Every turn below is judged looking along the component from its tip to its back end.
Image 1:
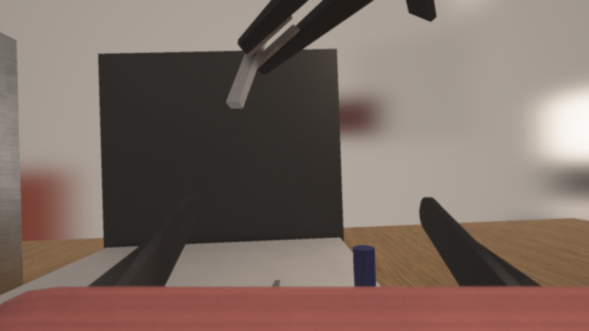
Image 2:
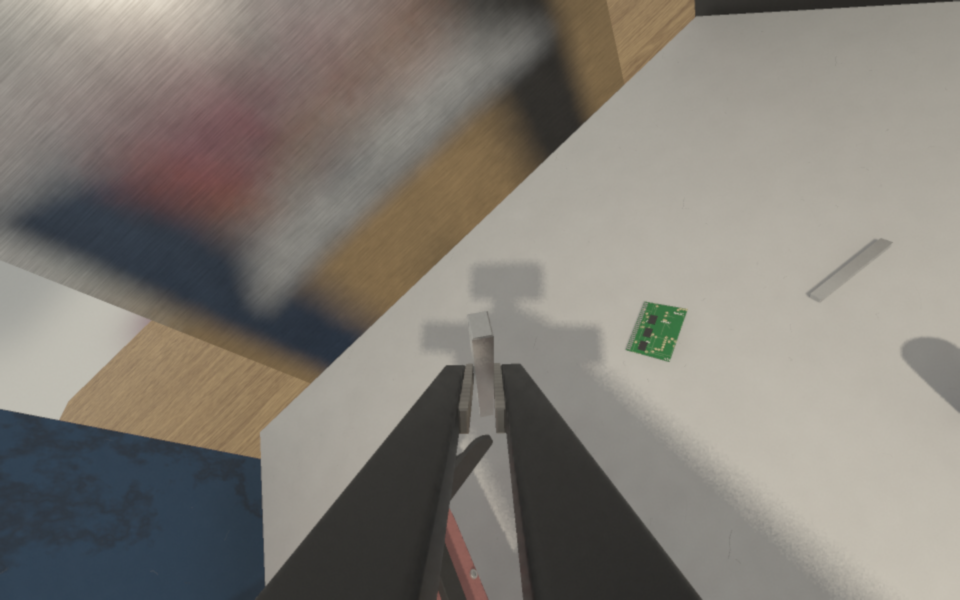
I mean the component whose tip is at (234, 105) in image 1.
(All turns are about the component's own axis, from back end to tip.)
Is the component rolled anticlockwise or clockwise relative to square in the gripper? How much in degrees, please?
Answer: Clockwise, 10°
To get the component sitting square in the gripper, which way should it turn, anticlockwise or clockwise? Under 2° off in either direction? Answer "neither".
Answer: Anticlockwise
